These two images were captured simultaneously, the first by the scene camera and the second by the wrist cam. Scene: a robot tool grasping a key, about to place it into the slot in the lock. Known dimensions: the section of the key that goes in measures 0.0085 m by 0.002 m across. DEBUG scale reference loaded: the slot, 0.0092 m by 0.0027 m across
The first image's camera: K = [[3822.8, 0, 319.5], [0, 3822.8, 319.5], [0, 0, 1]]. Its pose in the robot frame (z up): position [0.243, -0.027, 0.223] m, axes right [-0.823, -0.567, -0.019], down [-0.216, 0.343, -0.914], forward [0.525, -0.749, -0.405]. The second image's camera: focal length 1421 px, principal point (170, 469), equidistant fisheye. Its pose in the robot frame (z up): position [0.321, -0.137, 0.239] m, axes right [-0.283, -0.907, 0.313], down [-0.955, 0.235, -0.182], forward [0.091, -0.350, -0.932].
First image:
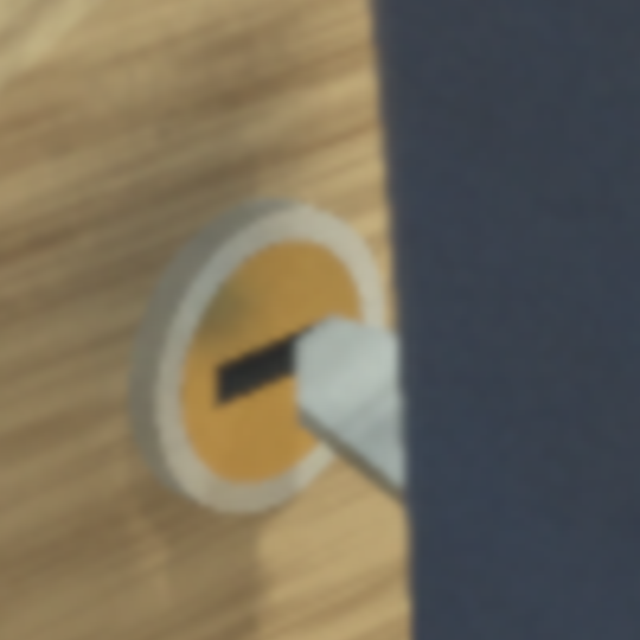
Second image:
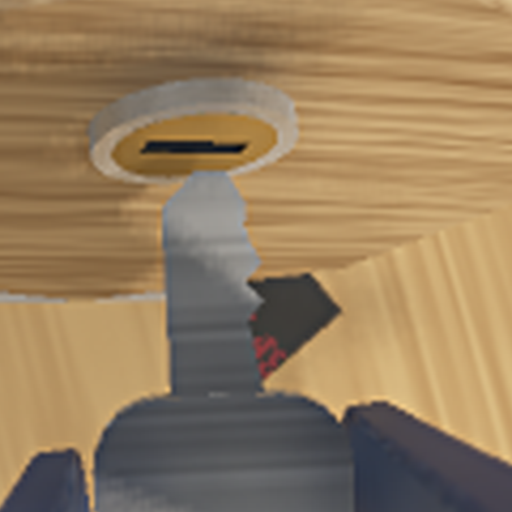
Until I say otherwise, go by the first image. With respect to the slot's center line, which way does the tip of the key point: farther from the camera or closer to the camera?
closer
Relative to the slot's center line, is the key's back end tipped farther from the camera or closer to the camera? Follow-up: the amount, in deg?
farther, 14°
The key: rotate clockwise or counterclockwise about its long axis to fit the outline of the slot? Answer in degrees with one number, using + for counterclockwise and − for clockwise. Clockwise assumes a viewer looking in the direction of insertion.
-20
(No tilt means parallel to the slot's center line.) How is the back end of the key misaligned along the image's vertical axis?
Tilted down
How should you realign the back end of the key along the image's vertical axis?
Tilt it up
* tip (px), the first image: (313, 339)
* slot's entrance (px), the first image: (273, 362)
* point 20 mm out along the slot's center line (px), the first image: (535, 467)
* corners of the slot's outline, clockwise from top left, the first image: (213, 365), (330, 316), (331, 358), (215, 408)
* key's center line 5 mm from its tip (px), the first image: (377, 389)
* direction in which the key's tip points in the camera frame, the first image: [-0.71, -0.56, 0.44]
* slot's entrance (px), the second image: (194, 147)
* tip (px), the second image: (209, 170)
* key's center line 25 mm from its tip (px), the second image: (222, 462)
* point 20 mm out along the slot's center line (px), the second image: (222, 371)
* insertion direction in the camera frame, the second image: [-0.11, -0.98, 0.15]
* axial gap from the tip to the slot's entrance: 3 mm
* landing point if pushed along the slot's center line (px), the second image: (205, 136)
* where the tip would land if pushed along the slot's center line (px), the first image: (274, 323)
